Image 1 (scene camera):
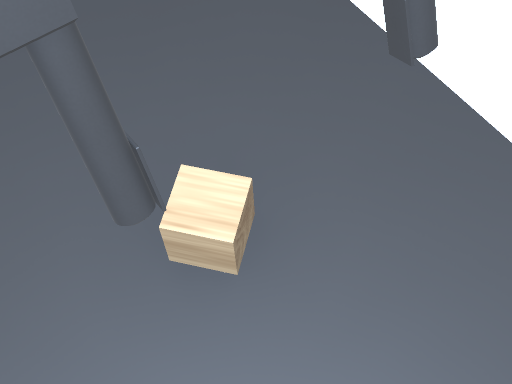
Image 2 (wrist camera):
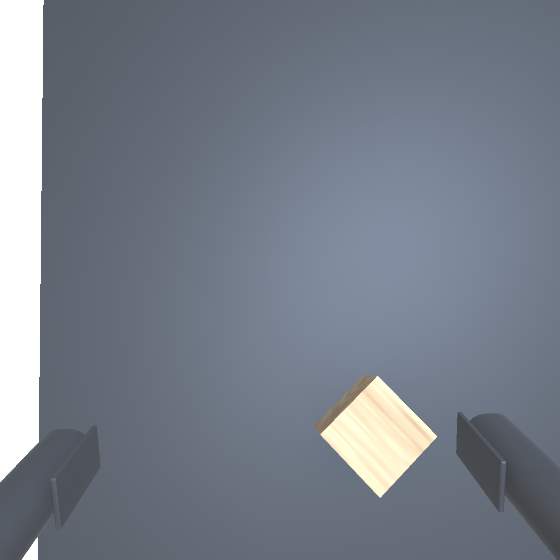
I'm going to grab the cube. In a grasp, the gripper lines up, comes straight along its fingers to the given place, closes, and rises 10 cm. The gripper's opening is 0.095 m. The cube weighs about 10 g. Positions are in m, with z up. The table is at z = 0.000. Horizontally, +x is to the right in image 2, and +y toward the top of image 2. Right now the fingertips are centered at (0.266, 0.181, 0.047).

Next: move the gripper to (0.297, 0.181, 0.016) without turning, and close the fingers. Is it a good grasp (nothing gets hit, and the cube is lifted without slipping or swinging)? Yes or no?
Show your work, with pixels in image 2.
Open fingertips: (228, 430) and (516, 419)
Their height above the table: 0.016 m
Way in: clear.
The fingers overlap it by 0.012 m from their tips.
Width at the pads: 0.035 m
Once gripped, the pads press on it head-on.
Weight: about 10 g
Center of mass: (370, 430)
The pads can hold that.
Answer: Yes

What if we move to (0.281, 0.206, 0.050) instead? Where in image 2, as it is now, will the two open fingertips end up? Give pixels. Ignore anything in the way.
(158, 349) and (509, 337)

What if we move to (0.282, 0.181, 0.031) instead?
(173, 438) and (491, 426)

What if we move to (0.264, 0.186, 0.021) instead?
(124, 415) and (420, 404)

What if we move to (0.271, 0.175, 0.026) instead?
(141, 453) and (451, 442)
